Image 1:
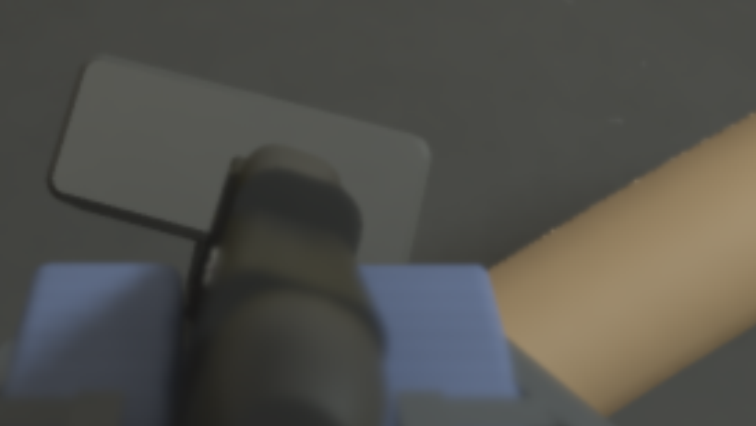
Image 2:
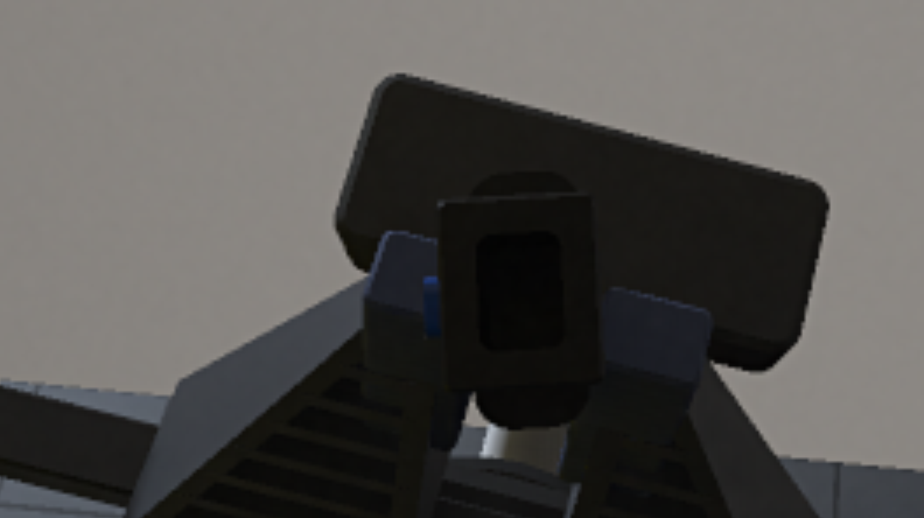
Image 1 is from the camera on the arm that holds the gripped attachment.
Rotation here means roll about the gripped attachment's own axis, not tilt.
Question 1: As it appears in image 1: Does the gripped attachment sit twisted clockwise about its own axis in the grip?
yes

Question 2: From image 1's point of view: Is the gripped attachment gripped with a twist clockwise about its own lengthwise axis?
yes

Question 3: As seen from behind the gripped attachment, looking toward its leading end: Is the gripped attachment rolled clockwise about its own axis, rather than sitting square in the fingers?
yes

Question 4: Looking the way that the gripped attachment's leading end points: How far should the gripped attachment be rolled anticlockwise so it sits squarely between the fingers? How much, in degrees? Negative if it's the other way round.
17.8
